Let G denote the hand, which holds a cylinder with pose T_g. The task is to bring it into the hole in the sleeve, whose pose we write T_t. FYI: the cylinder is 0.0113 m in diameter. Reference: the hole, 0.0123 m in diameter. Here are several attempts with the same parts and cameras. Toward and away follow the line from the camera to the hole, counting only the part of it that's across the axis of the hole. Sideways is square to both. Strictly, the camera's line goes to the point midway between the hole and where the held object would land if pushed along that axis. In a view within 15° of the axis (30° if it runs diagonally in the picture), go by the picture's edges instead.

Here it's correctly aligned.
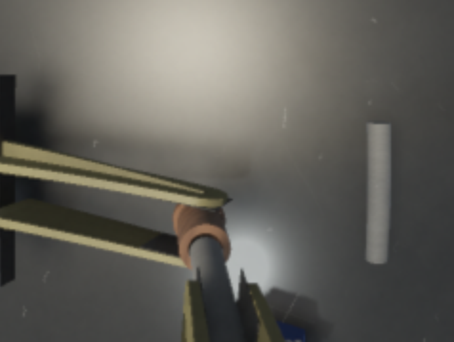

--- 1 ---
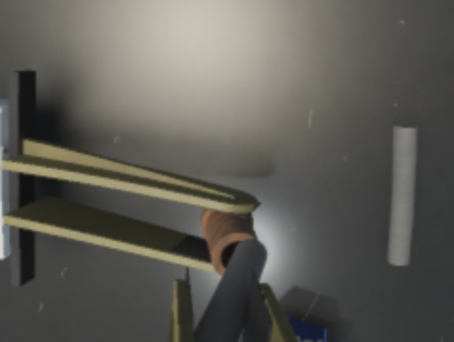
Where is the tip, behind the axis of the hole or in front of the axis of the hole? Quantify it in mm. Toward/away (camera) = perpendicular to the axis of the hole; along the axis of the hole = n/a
In front, 1 mm

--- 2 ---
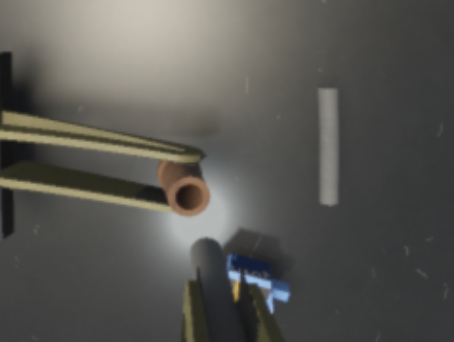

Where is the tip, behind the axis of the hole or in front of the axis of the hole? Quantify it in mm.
0 mm

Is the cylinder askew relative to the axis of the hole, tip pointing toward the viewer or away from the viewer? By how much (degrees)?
Away, 7°

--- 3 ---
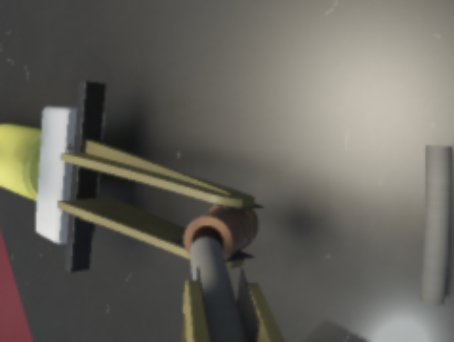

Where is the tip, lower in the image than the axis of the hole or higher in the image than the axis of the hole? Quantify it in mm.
Lower, 2 mm

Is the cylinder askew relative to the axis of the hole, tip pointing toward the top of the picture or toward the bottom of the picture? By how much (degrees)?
Up, 6°

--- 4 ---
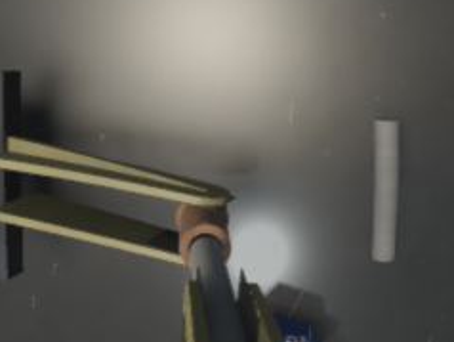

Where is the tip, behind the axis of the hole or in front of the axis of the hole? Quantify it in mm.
0 mm

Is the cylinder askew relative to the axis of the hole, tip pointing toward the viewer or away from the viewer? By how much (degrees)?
Away, 2°

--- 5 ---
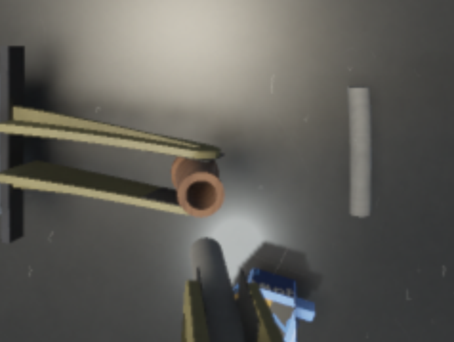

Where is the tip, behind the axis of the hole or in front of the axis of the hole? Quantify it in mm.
Behind, 11 mm

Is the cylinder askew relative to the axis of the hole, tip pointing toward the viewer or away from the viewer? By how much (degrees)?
Away, 2°

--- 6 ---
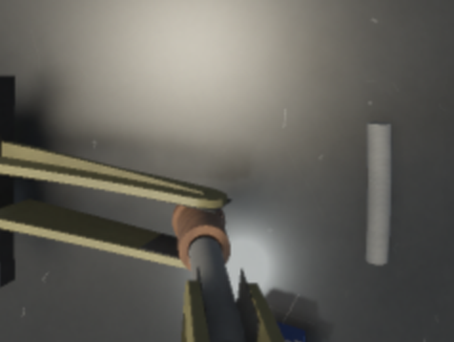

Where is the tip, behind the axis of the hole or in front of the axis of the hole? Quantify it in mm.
0 mm

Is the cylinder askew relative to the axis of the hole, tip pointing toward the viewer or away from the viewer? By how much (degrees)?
0°

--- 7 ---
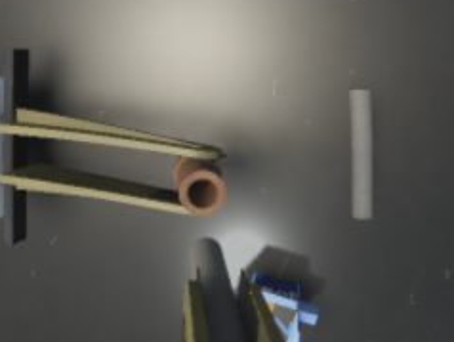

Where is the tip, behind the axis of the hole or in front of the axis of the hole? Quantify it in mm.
Behind, 12 mm

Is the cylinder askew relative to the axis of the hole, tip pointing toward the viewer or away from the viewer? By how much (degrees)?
0°
